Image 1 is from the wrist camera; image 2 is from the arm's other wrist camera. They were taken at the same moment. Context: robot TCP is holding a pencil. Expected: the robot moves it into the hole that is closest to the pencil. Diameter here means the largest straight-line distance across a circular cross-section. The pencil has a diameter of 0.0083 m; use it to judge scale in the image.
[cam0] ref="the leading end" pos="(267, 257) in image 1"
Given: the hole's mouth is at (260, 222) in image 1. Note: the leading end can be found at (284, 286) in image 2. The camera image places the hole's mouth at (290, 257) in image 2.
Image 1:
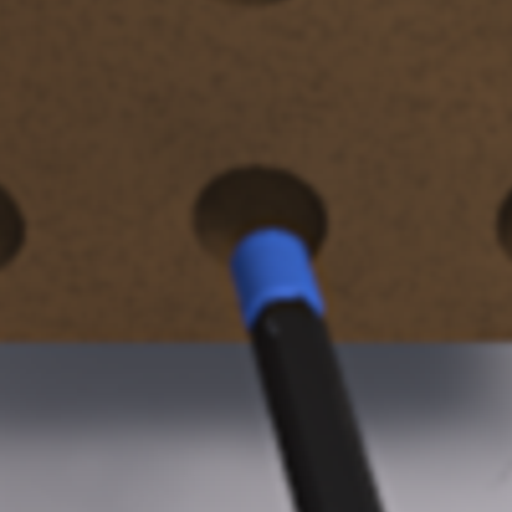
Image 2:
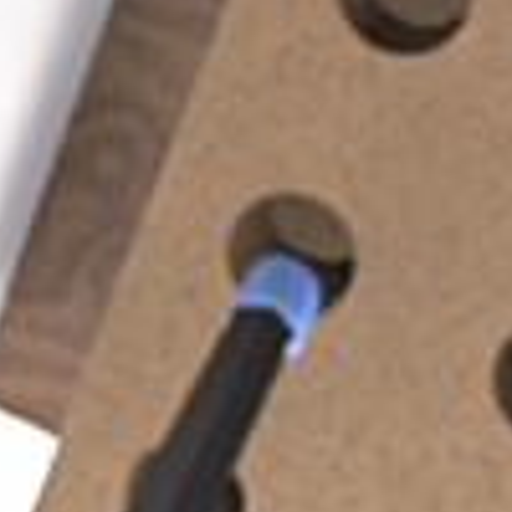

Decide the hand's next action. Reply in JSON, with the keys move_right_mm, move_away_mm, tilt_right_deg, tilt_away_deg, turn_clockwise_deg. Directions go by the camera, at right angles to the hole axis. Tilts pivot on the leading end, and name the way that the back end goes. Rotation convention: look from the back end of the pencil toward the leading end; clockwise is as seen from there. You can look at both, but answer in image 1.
{"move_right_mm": -1.0, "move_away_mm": 1.1, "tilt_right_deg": -12, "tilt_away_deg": 3, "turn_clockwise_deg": 0}

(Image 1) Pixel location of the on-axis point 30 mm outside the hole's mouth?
(248, 405)

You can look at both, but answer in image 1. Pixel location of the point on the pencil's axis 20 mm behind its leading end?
(300, 375)

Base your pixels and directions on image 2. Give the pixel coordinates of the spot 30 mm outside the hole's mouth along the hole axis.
(241, 330)

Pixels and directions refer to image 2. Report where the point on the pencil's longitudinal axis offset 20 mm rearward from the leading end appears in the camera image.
(241, 372)

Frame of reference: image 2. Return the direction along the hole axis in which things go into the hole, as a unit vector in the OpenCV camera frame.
[0.34, -0.38, 0.86]

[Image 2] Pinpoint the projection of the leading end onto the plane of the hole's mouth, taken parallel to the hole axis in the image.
(295, 269)

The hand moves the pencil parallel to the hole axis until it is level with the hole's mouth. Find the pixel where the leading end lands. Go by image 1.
(269, 215)
